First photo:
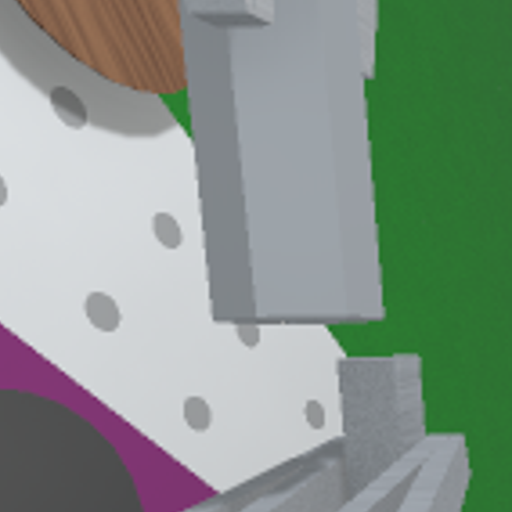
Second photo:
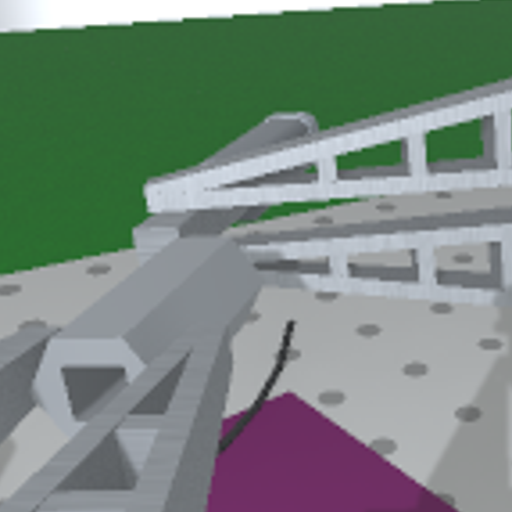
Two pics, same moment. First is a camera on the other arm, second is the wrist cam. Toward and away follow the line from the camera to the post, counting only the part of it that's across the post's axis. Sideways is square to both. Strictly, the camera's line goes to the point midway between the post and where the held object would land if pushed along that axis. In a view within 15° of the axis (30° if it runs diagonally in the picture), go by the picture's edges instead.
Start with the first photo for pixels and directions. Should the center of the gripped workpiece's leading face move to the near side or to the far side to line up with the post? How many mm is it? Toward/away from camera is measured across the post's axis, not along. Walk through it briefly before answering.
The first photo: leading end at (301, 321), post at (378, 357)
The second photo: leading end at (212, 280), post at (158, 249)
Let g be the gap along the axis, d the offset away from the first photo's camera, and s the offset to the right in the first photo
s ≈ -6.8 mm
In the first photo it looks 3.8 mm out along the axis: 1.0 g + 0.05 d = 3.8
In the second photo it looks -2.3 mm out along the axis: 0.44 g + 0.89 d - 0.15 s = -2.3
Solving: g = 4.1 mm, d = -5.8 mm
So: Far side, 5.8 mm
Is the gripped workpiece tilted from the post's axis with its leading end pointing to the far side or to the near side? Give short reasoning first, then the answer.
Leading end at (301, 321)
20 mm back along its center line: (281, 114)
If it were straight, that would be at (281, 112)
The difference has a component of 1.9 px to the far side
At about 1.92 px/mm, that's 1.9 / 1.92 = 1.0 mm
Its tail end leans asin(1.0 / 20) = 3° that way, so its leading end points to the near side
So: Near side
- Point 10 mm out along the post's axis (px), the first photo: (370, 264)
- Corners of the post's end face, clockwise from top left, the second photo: (131, 228), (177, 227), (185, 270), (140, 271)
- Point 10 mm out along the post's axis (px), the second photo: (132, 271)
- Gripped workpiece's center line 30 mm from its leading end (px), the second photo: (121, 371)
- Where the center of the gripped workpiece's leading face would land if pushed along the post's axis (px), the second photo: (220, 271)
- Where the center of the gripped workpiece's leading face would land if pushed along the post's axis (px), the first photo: (305, 362)
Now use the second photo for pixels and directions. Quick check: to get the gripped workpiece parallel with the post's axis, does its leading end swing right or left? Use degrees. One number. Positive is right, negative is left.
-3
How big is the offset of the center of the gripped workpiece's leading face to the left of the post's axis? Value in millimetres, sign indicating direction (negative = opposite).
-8.2
